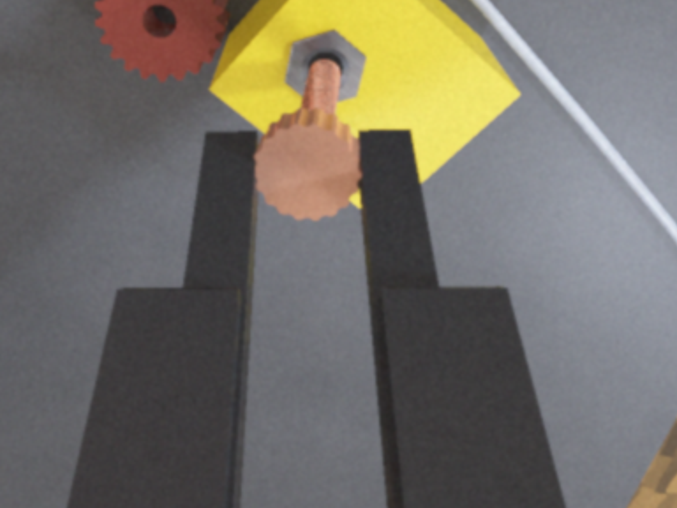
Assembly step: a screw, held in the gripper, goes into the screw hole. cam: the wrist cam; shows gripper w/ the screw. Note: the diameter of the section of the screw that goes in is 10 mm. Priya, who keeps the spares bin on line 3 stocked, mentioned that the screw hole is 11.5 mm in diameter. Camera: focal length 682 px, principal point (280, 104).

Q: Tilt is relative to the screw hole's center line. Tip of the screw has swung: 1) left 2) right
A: 2

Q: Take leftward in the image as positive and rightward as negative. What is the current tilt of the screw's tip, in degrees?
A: -4.1°

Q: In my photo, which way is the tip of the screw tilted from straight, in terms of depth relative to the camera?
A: Away from the camera
